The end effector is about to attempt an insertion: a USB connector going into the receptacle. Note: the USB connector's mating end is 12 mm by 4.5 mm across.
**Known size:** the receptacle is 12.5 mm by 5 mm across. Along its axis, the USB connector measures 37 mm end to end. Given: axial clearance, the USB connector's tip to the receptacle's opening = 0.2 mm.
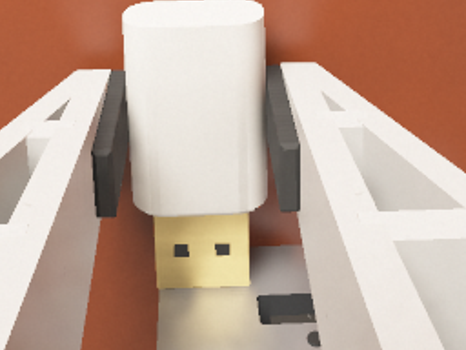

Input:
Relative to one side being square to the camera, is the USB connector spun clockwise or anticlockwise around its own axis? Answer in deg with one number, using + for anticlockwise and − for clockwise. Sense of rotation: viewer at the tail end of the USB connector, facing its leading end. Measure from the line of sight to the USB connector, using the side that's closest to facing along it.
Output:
-1
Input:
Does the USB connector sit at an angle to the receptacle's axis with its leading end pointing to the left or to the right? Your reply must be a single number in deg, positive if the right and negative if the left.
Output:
0
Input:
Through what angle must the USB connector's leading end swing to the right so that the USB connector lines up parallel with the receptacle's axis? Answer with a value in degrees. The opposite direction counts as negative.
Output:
0
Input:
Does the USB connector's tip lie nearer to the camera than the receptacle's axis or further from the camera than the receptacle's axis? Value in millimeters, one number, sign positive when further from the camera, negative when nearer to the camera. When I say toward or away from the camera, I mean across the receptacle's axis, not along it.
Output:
5.2
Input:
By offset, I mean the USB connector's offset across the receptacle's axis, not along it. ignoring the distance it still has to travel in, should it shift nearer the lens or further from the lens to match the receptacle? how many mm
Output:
nearer the lens, 5.2 mm
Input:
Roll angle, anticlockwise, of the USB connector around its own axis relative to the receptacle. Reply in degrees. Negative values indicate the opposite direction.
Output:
-1
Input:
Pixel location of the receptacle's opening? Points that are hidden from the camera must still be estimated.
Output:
(308, 307)
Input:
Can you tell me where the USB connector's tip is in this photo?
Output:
(203, 276)
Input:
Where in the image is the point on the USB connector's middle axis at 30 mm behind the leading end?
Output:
(195, 64)
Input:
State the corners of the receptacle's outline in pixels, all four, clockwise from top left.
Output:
(256, 295), (354, 291), (363, 320), (260, 324)
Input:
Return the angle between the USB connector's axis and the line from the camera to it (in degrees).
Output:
52 degrees
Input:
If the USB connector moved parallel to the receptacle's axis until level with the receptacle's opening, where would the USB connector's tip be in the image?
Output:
(203, 277)
